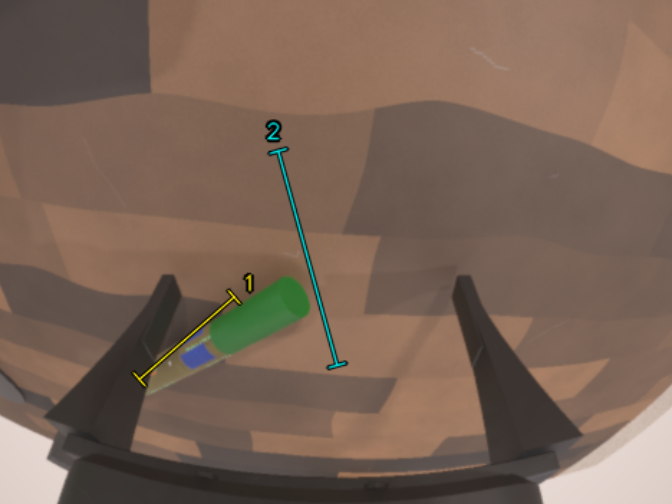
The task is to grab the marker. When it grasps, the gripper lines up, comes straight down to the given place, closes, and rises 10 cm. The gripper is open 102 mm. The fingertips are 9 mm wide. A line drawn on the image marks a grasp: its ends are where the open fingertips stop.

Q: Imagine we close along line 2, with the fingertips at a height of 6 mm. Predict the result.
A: A finger catches its edge, and pushes it aside.
